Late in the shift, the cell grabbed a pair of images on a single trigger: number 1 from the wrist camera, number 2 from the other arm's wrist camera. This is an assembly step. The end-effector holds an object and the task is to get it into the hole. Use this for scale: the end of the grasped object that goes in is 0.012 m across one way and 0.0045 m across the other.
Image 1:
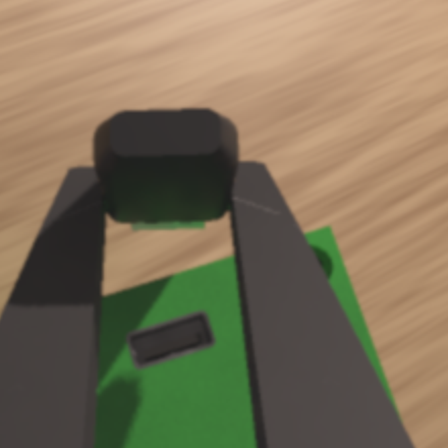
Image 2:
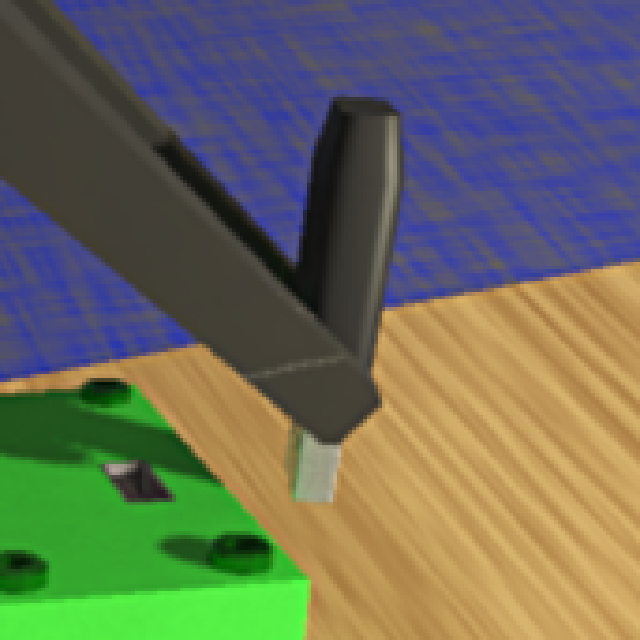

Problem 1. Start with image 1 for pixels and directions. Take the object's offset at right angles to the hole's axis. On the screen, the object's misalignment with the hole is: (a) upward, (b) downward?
(a) upward
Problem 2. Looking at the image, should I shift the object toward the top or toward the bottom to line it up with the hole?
Shift it toward the bottom of the image.
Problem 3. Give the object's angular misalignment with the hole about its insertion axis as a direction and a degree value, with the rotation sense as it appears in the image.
clockwise 16 deg
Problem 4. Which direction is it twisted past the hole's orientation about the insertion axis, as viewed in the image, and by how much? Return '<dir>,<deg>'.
clockwise,16
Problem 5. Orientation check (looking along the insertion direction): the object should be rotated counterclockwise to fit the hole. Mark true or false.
True
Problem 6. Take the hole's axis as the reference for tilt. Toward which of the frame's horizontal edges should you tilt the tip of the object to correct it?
Toward the top edge
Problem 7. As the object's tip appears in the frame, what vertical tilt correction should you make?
Tip tilted up
